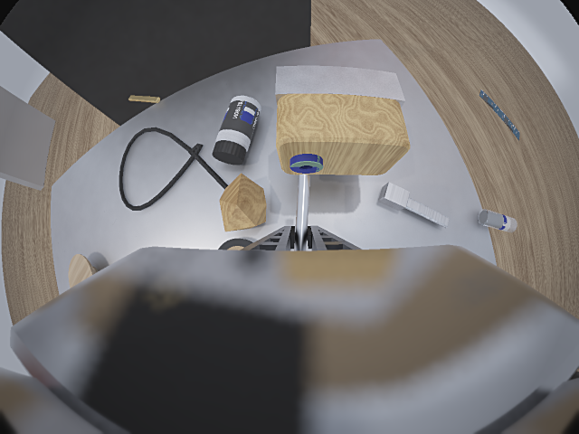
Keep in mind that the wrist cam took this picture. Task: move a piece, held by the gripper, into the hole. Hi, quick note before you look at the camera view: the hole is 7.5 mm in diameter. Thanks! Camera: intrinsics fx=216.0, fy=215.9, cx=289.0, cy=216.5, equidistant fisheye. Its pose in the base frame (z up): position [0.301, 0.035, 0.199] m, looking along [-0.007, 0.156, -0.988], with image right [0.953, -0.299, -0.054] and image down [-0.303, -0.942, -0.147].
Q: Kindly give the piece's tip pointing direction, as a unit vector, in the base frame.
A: [0.36, 0.93, -0.01]
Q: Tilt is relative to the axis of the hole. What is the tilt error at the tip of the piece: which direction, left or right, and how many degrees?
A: Right, 4°
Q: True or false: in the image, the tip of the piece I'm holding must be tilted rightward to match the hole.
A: False
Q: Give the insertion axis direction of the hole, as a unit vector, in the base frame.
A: [0.30, 0.95, 0.00]
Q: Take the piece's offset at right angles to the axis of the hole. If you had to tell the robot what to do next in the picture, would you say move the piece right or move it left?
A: I'd say move it right.
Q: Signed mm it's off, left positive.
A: 2 mm
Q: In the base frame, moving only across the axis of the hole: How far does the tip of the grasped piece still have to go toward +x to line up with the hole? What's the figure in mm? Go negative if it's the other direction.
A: 2
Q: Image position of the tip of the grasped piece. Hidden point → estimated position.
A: [304, 176]
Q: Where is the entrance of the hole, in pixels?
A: [306, 168]
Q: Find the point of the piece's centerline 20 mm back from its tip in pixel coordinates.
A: [302, 208]
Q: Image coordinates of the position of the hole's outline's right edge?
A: [312, 168]
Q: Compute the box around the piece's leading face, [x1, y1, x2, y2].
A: [298, 174, 310, 178]
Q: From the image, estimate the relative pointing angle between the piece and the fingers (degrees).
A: 69
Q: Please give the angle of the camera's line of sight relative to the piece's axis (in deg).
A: 70
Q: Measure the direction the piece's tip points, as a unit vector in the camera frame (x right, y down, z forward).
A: [0.06, -0.99, 0.15]
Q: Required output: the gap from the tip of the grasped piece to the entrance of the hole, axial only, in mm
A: 5
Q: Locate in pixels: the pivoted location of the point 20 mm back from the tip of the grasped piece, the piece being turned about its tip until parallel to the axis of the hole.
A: [304, 208]
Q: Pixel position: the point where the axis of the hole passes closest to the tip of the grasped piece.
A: [306, 176]
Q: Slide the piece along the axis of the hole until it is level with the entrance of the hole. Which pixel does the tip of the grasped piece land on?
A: [304, 167]
